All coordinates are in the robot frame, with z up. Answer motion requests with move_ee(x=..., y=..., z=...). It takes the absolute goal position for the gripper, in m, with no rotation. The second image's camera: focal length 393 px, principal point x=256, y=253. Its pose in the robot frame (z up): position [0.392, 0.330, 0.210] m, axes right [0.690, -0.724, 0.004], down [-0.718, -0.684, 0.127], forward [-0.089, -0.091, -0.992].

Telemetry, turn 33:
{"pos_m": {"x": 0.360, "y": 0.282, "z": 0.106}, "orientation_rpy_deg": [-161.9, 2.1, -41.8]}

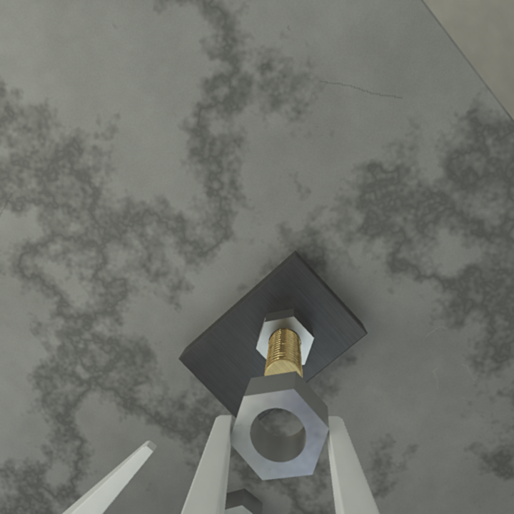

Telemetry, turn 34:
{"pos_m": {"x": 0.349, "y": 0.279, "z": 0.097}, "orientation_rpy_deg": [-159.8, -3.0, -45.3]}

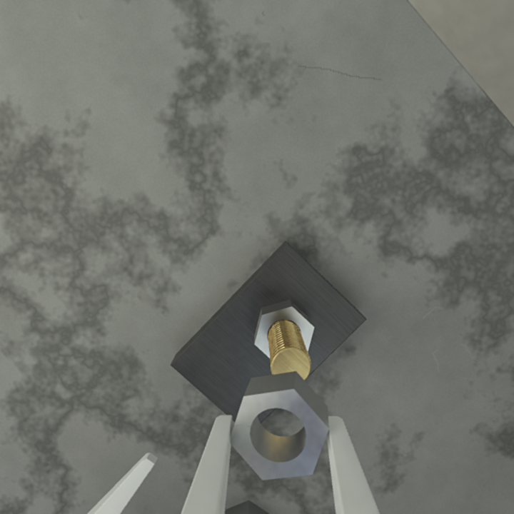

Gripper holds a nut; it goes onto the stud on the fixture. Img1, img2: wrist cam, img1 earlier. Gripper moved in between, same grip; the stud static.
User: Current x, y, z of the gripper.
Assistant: {"x": 0.349, "y": 0.279, "z": 0.097}
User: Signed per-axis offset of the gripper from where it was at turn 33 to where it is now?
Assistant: {"x": -0.011, "y": -0.003, "z": -0.009}
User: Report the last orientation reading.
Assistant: [-159.8, -3.0, -45.3]
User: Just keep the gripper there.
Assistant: move_ee(x=0.349, y=0.279, z=0.097)
